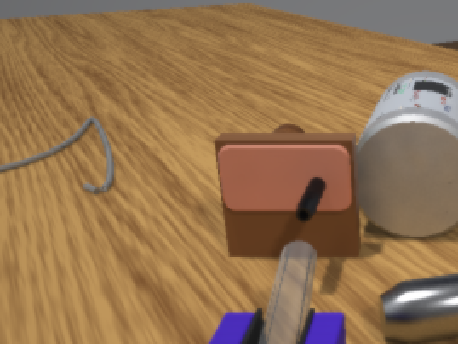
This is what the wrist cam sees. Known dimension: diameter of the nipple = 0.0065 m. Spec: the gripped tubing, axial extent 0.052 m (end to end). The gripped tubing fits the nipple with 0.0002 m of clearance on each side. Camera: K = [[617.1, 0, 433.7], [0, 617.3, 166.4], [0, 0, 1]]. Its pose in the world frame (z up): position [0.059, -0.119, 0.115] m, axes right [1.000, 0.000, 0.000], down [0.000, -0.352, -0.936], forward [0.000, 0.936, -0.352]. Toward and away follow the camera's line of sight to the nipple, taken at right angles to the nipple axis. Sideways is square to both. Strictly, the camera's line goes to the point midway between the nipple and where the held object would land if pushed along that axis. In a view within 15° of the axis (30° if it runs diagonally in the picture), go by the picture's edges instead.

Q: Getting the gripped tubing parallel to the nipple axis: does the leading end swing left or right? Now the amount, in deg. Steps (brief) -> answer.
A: Leading end at [299, 256]
30 mm back along its center line: [287, 316]
If it were straight, that would be at [273, 316]
The difference has a component of 12.6 px right
At about 4.19 px/mm, that's 12.6 / 4.19 = 3.0 mm
Its tail end leans asin(3.0 / 30) = 6° that way, so its leading end points left
Final answer: Right, 6°
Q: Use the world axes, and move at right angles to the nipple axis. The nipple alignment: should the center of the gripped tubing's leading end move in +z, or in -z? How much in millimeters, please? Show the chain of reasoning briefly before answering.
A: Move right ≈ -3.7 mm, along [0.90, 0.00, -0.43]
Move away from the camera ≈ -0.1 mm, along [-0.43, 0.00, -0.90]
z: -3.7 × -0.43 + -0.1 × -0.9 = 1.7 mm
Final answer: +z, 1.7 mm
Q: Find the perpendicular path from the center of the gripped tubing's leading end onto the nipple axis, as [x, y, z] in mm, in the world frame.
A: [-3.3, 0.0, 1.7]
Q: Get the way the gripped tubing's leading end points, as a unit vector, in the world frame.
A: [-0.11, 0.99, 0.01]
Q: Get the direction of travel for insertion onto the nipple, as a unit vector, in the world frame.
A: [0.00, 1.00, 0.00]
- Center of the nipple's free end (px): [303, 215]
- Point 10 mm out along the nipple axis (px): [297, 228]
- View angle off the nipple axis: 28°
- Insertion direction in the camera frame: [0.00, -0.35, 0.94]
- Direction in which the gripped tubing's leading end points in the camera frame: [-0.11, -0.35, 0.93]
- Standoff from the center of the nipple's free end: 23.9 mm
